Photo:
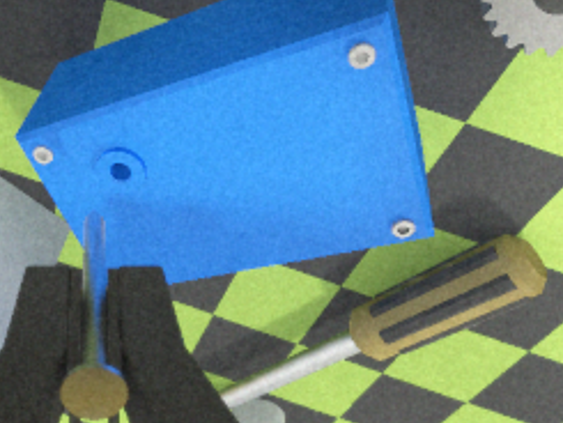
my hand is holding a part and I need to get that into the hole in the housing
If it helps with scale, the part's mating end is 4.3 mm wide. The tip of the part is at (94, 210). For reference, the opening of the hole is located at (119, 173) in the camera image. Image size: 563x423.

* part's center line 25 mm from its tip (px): (94, 261)
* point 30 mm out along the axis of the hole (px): (86, 262)
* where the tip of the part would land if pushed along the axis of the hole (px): (103, 187)
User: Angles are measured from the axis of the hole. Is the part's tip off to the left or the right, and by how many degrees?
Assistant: The left, 9°
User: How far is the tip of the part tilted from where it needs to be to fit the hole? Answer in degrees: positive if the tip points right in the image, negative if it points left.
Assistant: -9°
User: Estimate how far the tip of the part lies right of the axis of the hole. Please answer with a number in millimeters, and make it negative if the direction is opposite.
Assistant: -2.4
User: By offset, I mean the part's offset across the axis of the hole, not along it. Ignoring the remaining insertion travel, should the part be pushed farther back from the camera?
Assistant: No.
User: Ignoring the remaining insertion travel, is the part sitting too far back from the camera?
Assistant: Yes.
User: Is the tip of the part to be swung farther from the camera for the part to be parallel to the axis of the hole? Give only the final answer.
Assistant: no
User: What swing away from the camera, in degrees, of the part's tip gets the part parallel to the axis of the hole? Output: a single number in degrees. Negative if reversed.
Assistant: -20
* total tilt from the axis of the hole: 21°
